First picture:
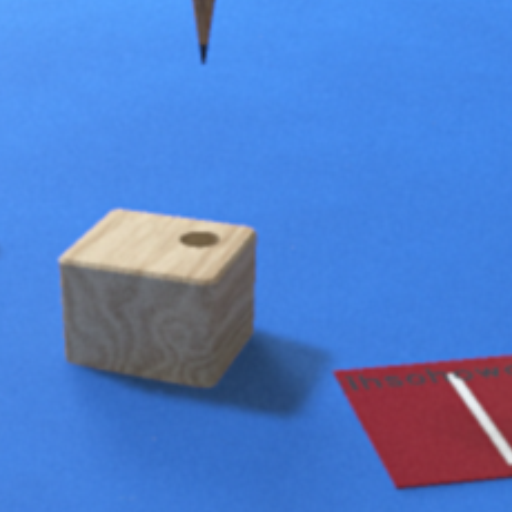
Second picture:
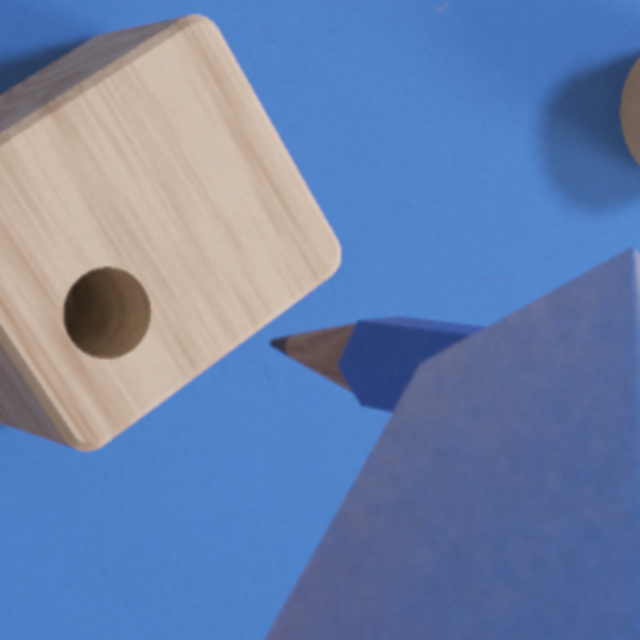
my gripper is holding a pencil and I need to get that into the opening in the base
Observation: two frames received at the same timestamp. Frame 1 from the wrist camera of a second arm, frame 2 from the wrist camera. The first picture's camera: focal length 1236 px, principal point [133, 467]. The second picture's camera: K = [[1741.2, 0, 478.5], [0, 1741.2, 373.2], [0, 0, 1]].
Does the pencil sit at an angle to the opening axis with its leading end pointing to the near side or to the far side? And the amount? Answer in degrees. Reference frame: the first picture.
0.4 deg to the near side
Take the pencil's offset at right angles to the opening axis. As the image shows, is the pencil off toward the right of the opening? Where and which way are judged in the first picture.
Yes
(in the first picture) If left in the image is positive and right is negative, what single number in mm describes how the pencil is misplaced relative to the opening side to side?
-1 mm
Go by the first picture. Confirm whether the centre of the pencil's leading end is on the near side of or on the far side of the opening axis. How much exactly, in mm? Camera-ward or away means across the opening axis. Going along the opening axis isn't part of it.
1 mm to the near side
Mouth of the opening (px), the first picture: [199, 239]
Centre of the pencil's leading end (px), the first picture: [203, 64]
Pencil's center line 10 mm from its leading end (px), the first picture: [203, 21]
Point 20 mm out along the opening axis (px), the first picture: [200, 164]
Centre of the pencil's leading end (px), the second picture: [273, 342]
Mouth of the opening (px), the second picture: [107, 313]
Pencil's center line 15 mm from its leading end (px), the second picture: [350, 355]
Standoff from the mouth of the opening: 45 mm
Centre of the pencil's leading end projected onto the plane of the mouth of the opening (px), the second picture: [100, 315]
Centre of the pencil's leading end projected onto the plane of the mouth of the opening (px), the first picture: [202, 240]
